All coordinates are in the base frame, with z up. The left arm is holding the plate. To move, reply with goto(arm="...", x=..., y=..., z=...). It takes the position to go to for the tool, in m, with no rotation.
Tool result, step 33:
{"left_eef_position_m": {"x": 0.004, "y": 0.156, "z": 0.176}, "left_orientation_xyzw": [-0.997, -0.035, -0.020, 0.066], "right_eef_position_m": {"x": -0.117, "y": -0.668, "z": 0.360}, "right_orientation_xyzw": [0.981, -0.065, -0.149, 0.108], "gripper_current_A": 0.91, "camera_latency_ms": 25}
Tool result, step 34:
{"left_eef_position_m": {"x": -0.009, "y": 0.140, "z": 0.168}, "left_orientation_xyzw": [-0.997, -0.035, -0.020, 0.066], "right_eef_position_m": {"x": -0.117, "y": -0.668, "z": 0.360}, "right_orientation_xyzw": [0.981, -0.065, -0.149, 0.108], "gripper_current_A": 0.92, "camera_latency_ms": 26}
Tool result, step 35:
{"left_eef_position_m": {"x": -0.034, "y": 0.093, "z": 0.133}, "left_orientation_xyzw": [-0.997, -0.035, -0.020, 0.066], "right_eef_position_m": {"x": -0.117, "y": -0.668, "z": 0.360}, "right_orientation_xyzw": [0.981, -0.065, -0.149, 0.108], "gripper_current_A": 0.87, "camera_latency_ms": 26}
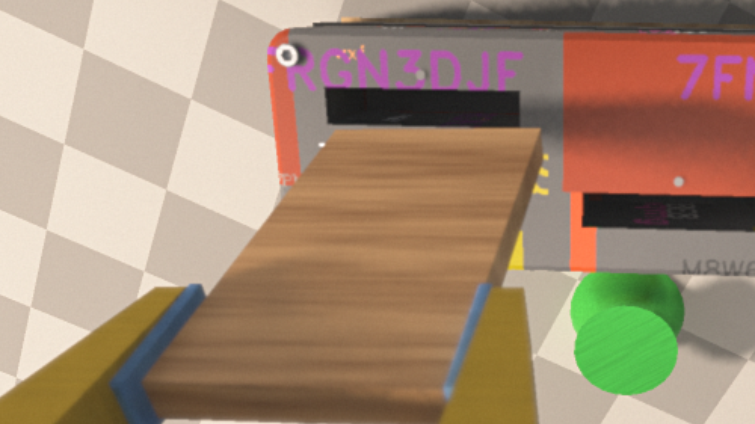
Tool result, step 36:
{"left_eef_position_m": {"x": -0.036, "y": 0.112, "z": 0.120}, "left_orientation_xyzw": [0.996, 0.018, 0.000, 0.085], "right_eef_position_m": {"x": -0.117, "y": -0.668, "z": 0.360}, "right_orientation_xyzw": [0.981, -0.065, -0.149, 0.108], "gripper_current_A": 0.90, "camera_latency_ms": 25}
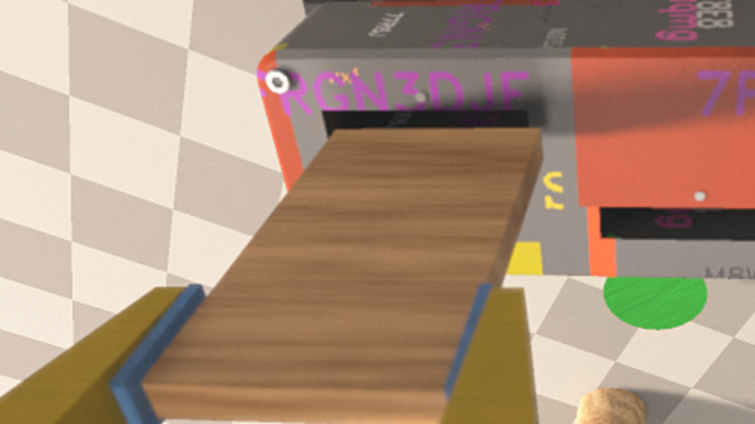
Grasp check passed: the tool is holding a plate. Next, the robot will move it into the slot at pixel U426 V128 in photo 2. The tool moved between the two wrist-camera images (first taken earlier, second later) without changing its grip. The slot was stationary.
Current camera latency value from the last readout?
25 ms

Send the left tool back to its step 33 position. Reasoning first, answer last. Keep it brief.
Now at {"x": -0.036, "y": 0.112, "z": 0.120}
Move by {"x": 0.040, "y": 0.044, "z": 0.056}
x: -0.036 + 0.040 = 0.004
y: 0.112 + 0.044 = 0.156
z: 0.120 + 0.056 = 0.176
Answer: goto(arm="left", x=0.004, y=0.156, z=0.176)

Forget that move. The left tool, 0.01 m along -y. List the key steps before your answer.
Now at {"x": -0.036, "y": 0.112, "z": 0.120}
Move by {"x": 0.000, "y": -0.010, "z": 0.000}
x: -0.036 + 0.000 = -0.036
y: 0.112 - 0.010 = 0.102
z: 0.120 + 0.000 = 0.120
Answer: goto(arm="left", x=-0.036, y=0.102, z=0.120)
